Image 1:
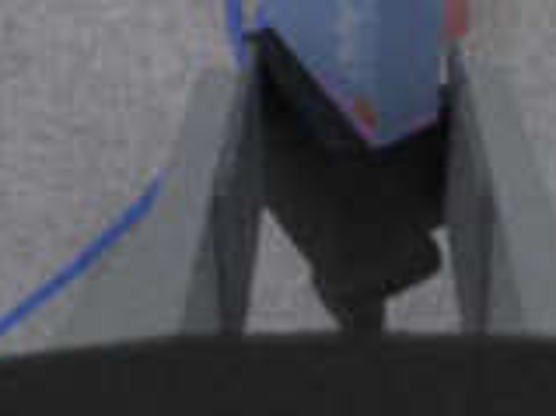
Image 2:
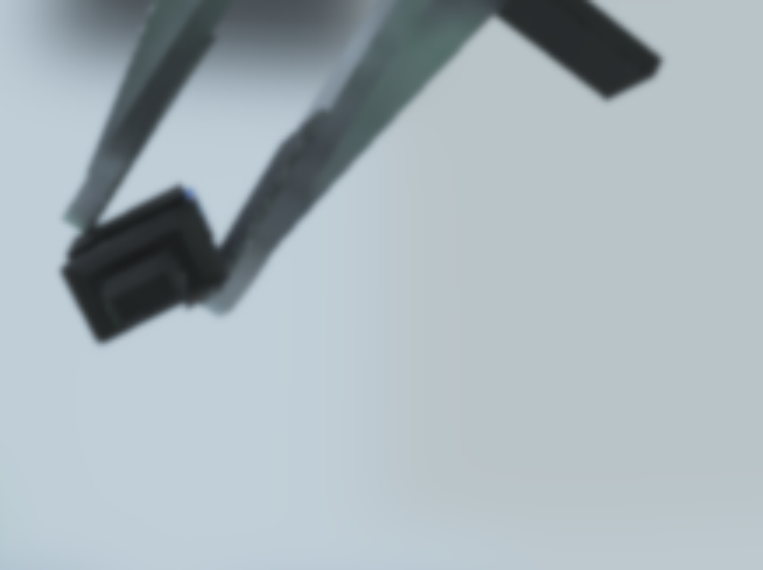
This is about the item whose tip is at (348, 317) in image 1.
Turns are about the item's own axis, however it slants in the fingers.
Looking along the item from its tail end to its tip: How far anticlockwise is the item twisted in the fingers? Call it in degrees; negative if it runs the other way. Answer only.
31

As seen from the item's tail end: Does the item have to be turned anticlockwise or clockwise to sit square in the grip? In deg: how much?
31° clockwise

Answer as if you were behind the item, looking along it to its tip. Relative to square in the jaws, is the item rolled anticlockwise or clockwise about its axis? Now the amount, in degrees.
31° anticlockwise
